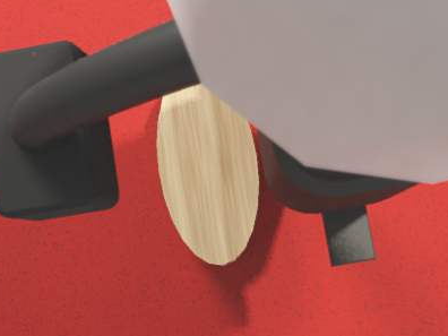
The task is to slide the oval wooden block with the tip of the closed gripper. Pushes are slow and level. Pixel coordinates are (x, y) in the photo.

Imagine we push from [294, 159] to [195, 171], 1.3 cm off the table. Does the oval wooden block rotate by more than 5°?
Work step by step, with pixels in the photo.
In the photo, it goes mostly left.
The center of mass is at [209, 168].
The push's line passes through the center of mass.
Pushing left, through the center of mass, slides it with almost no turn.
Answer: No
